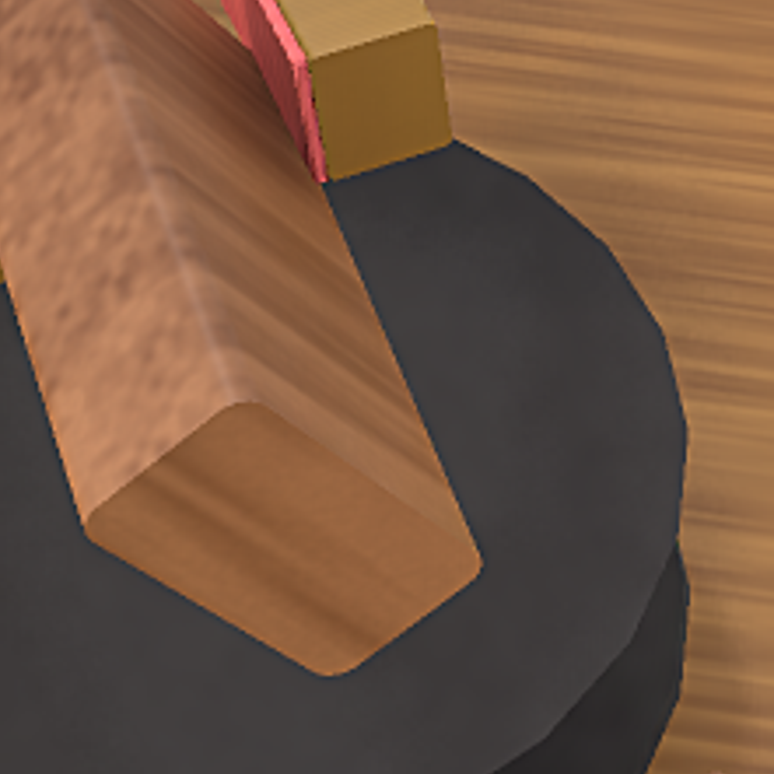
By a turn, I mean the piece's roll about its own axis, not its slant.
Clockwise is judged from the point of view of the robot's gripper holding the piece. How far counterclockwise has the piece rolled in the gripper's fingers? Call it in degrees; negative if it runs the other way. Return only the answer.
-31

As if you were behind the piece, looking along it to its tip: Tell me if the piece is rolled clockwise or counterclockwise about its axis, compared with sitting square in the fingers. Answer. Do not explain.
clockwise

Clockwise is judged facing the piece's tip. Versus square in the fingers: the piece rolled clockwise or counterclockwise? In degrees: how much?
counterclockwise, 31°
